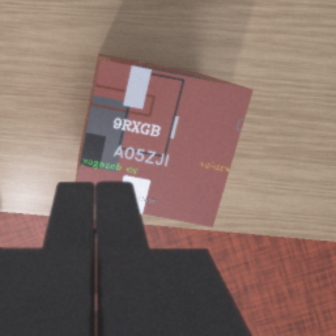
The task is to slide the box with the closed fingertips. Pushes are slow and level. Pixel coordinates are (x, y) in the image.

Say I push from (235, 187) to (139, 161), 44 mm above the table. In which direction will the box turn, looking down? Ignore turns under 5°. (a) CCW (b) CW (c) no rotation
b

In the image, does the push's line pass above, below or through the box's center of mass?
Below it

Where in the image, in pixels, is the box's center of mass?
(146, 126)

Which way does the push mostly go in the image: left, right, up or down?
left
